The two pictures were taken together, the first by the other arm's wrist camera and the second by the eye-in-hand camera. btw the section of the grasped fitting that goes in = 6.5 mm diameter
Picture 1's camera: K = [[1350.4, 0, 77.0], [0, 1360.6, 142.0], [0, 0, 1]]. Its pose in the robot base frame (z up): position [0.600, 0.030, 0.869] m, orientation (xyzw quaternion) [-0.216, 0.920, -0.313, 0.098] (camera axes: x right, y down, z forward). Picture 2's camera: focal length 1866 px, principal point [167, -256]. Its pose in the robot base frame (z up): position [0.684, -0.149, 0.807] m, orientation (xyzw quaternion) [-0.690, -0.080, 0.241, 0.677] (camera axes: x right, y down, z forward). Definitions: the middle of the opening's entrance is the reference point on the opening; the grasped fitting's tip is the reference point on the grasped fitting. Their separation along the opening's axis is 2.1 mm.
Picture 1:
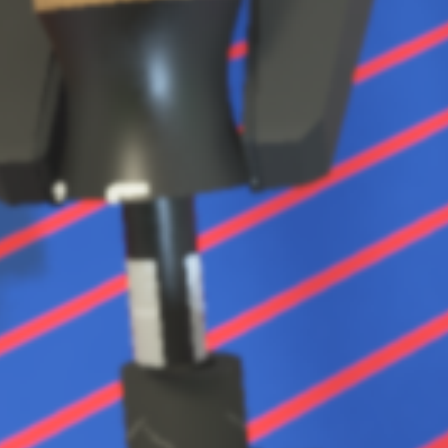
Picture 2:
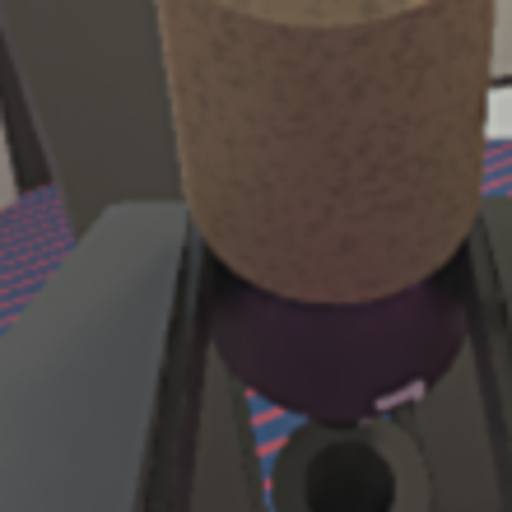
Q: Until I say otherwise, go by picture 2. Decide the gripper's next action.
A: Shift the grasped fitting 6 mm nearer to the camera. Then slide it straight in.
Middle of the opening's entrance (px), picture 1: [180, 364]
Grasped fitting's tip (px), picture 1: [171, 357]
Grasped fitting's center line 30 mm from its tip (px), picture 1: [141, 14]
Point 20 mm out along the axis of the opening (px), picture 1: [161, 148]
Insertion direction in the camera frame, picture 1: [0.09, 0.99, 0.06]
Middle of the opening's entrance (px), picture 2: [349, 486]
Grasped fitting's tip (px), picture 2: [340, 388]
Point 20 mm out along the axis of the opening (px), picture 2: [345, 360]
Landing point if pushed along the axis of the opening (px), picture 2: [340, 401]
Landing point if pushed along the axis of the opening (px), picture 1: [173, 381]
